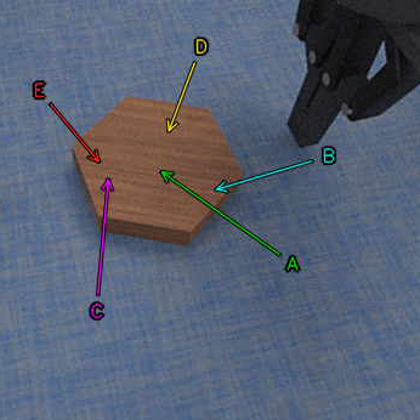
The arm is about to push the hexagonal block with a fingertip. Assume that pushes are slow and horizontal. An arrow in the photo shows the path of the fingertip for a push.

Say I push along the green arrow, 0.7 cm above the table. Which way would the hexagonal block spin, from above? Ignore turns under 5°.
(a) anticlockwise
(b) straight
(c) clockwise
b
